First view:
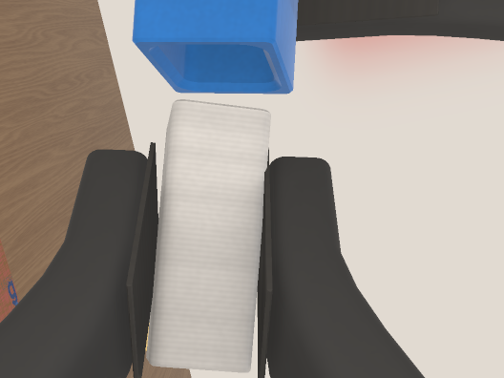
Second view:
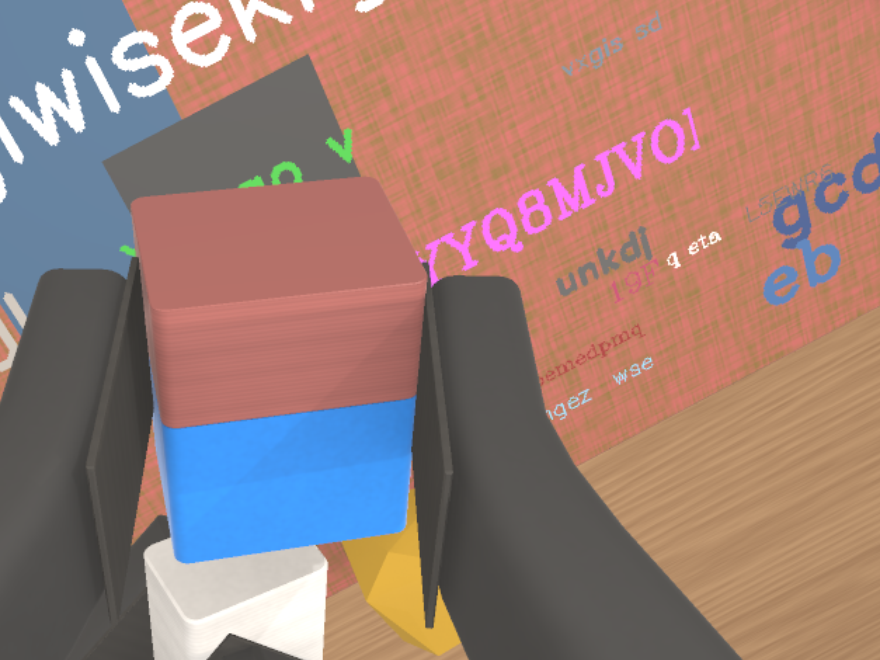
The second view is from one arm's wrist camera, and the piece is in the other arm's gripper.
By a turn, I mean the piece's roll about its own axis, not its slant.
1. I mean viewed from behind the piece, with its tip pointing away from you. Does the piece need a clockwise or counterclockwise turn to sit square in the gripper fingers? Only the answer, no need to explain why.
counterclockwise
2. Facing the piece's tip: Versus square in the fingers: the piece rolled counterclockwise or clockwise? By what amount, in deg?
counterclockwise, 7.3 deg
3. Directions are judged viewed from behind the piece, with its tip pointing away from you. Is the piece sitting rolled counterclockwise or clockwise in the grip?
clockwise
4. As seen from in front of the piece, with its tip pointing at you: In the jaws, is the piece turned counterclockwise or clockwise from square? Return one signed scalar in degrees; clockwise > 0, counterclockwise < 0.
-7.3
